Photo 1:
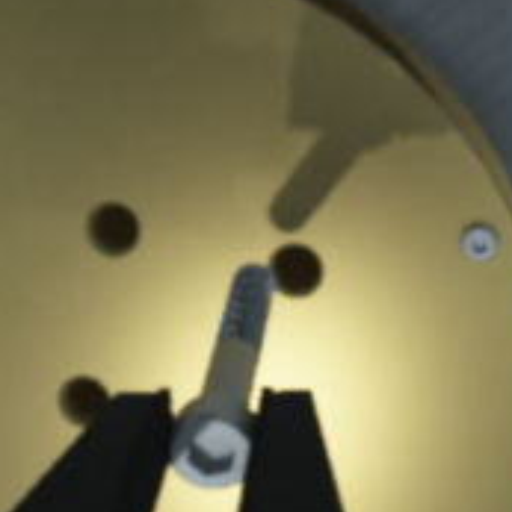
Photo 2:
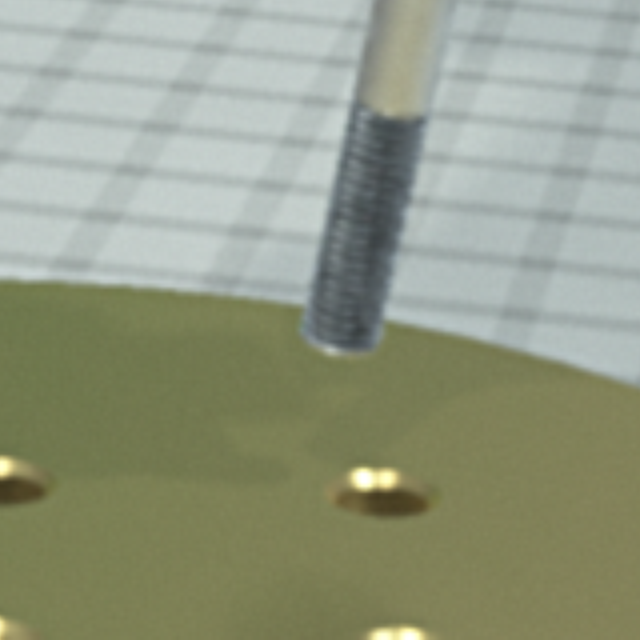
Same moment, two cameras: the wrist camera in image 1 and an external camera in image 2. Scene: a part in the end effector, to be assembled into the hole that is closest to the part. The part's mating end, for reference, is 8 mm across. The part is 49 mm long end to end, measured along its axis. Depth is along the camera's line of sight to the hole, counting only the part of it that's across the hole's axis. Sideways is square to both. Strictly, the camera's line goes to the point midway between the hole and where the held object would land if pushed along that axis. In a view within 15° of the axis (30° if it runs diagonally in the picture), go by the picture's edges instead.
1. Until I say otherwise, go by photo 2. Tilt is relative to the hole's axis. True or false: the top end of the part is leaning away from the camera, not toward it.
False
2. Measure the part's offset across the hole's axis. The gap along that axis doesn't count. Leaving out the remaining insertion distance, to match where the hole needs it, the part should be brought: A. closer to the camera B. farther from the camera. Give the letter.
A
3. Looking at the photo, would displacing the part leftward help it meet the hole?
No
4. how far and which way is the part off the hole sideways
5.4 mm left
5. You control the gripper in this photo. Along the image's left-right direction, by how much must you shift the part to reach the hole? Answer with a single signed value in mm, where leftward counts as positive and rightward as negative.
-5.4 mm
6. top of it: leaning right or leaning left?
right
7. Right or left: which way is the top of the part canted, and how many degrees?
Right, 7.5 degrees
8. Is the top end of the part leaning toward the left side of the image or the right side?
Right side
